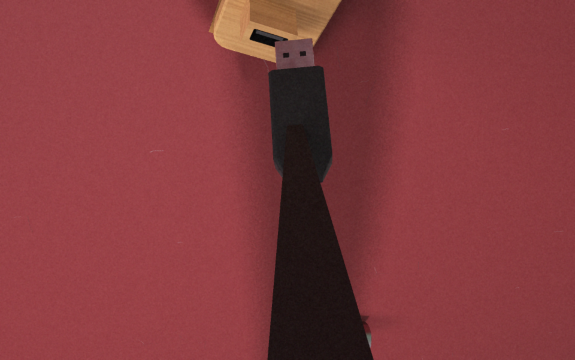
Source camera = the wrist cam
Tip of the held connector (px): [293, 43]
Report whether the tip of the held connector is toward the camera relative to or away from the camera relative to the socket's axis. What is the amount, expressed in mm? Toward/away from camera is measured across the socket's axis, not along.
Toward, 4.3 mm
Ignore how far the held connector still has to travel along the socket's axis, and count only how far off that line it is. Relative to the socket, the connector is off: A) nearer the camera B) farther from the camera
A
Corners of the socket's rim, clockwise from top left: [254, 28], [288, 39], [283, 49], [248, 39]
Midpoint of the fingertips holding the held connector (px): [297, 149]
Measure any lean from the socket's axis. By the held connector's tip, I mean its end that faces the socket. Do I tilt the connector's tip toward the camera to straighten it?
No.
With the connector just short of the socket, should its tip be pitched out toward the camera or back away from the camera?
Back away from the camera
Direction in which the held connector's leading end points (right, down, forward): [-0.06, -0.93, 0.36]
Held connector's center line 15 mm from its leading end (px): [296, 83]
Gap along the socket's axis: 8.0 mm
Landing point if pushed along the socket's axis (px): [292, 27]
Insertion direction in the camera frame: [-0.05, -0.84, 0.54]
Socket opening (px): [268, 39]
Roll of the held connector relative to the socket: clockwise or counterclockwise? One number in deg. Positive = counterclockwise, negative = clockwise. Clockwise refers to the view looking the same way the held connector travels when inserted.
28
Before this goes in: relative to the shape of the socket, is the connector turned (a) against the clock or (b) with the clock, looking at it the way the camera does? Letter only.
a
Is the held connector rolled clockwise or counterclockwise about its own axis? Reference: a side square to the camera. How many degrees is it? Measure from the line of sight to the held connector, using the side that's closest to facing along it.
0°
